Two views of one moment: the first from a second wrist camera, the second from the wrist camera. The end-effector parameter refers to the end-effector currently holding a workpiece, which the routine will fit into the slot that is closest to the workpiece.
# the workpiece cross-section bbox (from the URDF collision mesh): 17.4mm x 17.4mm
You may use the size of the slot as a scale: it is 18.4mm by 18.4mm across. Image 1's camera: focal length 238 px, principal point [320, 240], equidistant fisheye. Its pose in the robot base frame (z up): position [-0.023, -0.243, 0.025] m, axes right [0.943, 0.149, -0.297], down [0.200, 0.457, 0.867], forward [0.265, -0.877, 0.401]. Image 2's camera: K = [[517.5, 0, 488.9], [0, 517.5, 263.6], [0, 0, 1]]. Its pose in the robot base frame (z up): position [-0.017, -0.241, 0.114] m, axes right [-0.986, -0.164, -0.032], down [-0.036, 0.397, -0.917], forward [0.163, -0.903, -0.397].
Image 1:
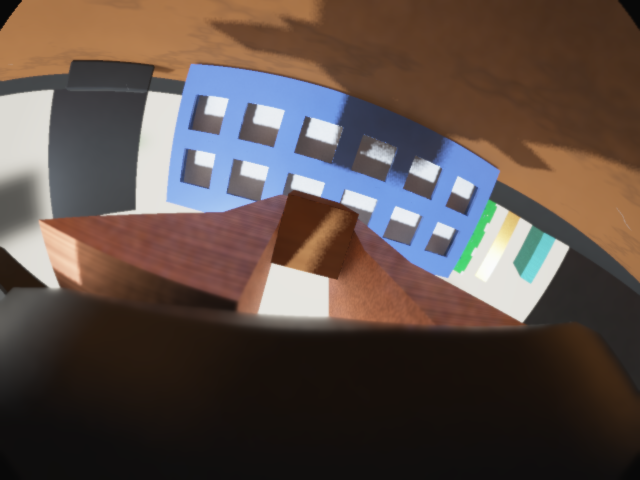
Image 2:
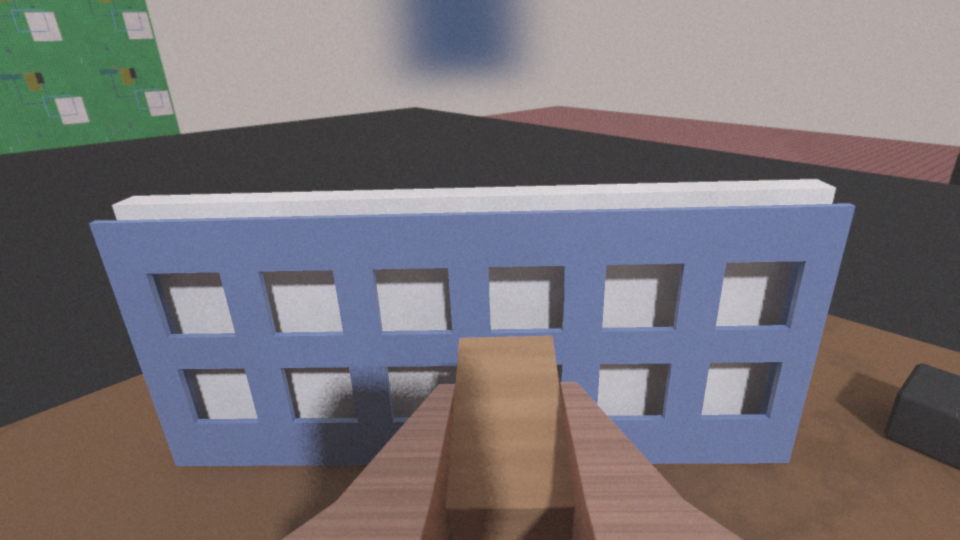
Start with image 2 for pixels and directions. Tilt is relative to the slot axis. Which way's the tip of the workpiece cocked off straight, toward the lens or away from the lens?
Toward
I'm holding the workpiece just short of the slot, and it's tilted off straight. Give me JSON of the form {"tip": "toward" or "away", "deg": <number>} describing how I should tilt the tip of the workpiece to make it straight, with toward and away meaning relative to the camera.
{"tip": "away", "deg": 12}
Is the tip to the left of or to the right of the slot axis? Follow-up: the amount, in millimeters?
5.1 mm left
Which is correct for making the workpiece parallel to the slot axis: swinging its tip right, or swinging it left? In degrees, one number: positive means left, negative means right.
0
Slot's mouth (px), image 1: [301, 195]
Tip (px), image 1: [310, 218]
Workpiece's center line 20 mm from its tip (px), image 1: [312, 228]
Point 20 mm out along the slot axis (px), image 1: [298, 207]
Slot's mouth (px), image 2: [526, 300]
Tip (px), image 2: [506, 368]
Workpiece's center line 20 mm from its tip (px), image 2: [509, 458]
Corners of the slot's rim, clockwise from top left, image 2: [488, 267], [565, 265], [563, 332], [490, 333]
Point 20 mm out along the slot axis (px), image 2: [530, 344]
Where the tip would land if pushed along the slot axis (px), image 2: [506, 301]
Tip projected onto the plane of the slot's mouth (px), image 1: [311, 198]
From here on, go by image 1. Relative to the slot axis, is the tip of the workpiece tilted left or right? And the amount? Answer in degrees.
3° left
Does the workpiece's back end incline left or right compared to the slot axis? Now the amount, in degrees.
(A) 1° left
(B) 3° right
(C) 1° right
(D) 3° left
B
